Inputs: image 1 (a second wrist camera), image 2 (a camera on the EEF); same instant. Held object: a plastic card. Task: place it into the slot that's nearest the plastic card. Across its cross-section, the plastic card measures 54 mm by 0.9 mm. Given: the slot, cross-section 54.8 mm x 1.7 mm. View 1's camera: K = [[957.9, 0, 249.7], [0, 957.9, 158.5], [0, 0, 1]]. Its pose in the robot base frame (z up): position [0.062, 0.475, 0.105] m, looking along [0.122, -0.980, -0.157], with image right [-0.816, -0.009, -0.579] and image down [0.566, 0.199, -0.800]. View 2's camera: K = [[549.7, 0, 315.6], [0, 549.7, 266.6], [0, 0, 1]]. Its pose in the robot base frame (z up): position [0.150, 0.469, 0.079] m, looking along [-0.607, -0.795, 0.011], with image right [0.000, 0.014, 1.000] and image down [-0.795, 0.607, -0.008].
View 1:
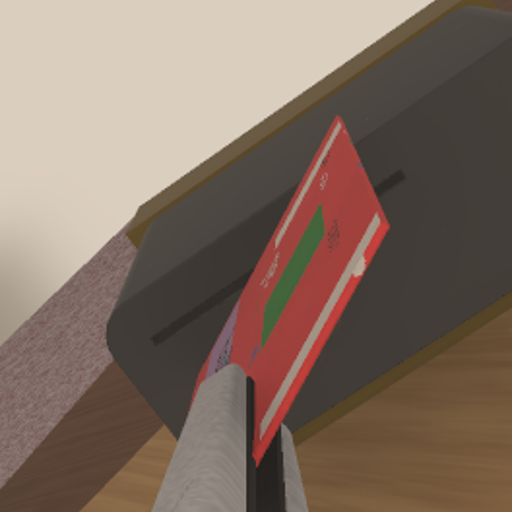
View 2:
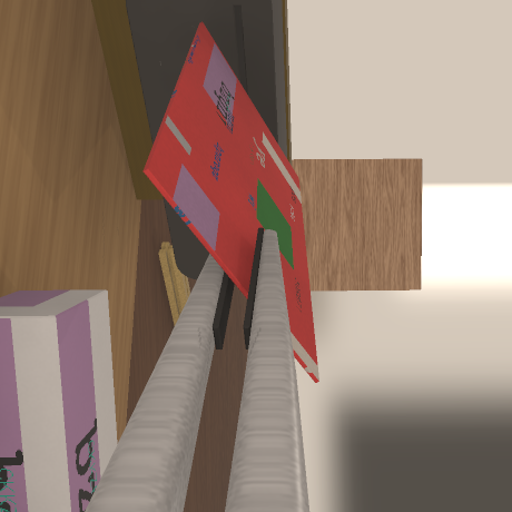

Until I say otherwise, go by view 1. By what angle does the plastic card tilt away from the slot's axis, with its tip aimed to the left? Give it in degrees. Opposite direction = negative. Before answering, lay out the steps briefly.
Tip at (267, 249)
50 mm back along its center line: (257, 345)
If it were straight, that would be at (271, 363)
The difference has a component of 13.3 px to the left
At about 7.83 px/mm, that's 13.3 / 7.83 = 1.7 mm
Its tail end leans asin(1.7 / 50) = 2° that way, so its tip points to the right
Answer: -2

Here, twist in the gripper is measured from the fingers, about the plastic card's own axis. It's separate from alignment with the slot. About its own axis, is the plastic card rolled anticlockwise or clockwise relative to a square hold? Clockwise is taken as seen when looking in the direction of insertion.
Anticlockwise

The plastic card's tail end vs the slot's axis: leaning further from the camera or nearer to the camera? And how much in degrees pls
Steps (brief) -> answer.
If it were straight, the plastic card would be seen about 17° from end-on
It's seen about 14° from end-on
Its tail end leans 17 - 14 = 3° nearer to the camera, so its tip points further from the camera
Answer: 3 deg nearer

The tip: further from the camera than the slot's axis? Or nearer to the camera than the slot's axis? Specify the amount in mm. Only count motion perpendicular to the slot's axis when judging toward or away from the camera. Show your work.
View 1: tip at (267, 249), slot at (275, 260)
View 2: tip at (253, 107), slot at (245, 106)
Let g be the gap along the axis, d the offset away from view 1's camera, and s the offset to the right in view 1
s ≈ -1.4 mm
In view 1 it looks -2.0 mm out along the axis: 0.3 g + 0.95 d + 0.01 s = -2.0
In view 2 it looks -0.3 mm out along the axis: 0.37 g - 0.25 d + 0.89 s = -0.3
Solving: g = 0.9 mm, d = -2.4 mm
Answer: 2.4 mm nearer

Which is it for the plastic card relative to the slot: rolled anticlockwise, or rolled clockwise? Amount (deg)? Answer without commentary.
28 deg anticlockwise

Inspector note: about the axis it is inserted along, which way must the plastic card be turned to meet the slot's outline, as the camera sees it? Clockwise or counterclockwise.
clockwise

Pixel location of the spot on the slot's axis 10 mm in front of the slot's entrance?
(277, 277)

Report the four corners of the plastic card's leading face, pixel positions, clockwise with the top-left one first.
(332, 122), (337, 124), (205, 370), (201, 368)

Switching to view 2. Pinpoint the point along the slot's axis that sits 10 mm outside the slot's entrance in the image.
(241, 119)

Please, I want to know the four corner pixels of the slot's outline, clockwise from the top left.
(234, 9), (240, 9), (254, 185), (248, 185)

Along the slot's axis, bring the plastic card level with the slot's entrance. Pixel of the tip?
(254, 106)

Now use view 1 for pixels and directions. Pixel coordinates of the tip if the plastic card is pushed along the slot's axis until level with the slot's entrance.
(267, 248)

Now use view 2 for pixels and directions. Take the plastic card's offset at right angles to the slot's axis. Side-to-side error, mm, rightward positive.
2.6 mm
